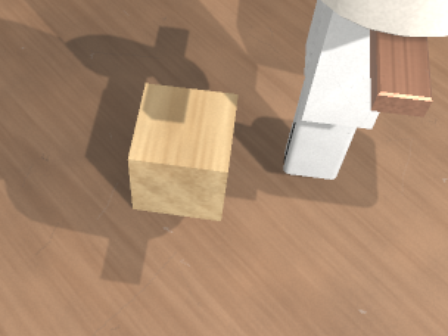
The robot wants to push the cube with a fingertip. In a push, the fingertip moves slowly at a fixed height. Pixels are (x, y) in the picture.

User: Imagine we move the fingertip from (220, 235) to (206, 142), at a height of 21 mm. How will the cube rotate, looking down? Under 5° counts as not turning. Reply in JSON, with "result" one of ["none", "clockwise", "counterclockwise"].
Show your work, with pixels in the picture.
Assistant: In the picture, it goes mostly up.
The center of mass is at (183, 153). Projected to the push's height, it's at (184, 149).
The push's line passes right of the center of mass.
Pushing up, right of the center of mass, turns it counterclockwise.
Answer: {"result": "counterclockwise"}
